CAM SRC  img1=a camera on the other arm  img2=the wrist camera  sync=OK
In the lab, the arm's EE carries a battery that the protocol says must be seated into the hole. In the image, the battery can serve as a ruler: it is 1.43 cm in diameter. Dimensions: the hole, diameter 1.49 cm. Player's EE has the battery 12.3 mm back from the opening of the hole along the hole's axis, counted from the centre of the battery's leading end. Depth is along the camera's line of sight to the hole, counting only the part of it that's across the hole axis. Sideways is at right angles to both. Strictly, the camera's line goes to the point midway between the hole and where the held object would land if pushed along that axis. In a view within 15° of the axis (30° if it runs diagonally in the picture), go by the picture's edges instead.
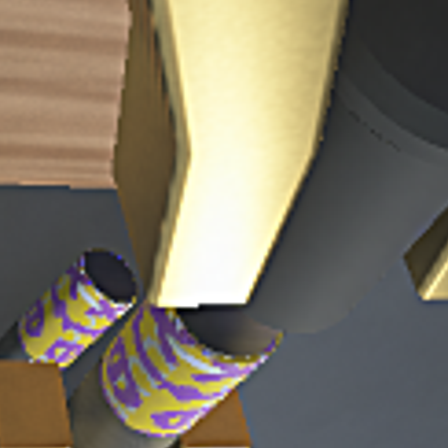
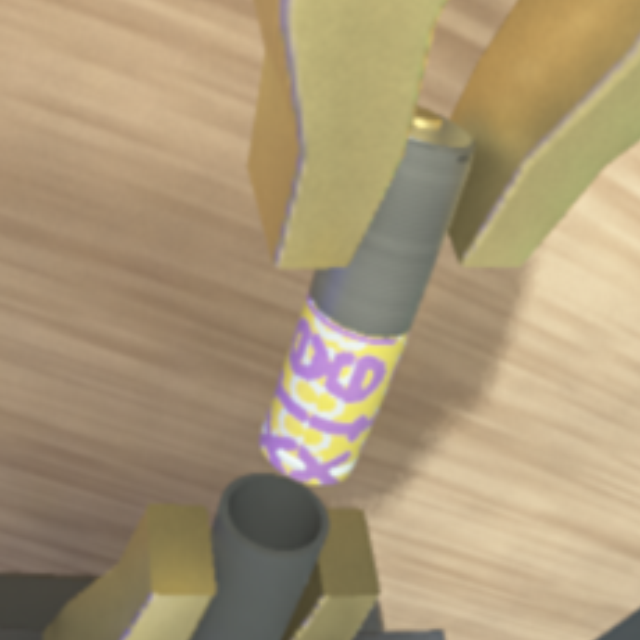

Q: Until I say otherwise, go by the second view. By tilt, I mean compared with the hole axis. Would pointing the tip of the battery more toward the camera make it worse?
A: Yes
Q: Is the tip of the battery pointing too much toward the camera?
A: Yes
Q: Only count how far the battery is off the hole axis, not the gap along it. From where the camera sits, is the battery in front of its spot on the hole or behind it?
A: behind
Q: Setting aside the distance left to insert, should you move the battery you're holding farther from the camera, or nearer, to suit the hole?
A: Nearer
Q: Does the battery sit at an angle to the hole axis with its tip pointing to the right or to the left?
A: Left
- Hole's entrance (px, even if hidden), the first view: [284, 251]
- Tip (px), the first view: [228, 300]
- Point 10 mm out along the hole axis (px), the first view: [251, 295]
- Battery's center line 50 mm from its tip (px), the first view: [97, 442]
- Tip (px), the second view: [306, 451]
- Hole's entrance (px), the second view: [275, 513]
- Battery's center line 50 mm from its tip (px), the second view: [419, 122]
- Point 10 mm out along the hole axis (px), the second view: [292, 465]
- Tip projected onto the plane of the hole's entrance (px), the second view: [285, 510]
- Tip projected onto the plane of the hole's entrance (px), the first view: [267, 246]
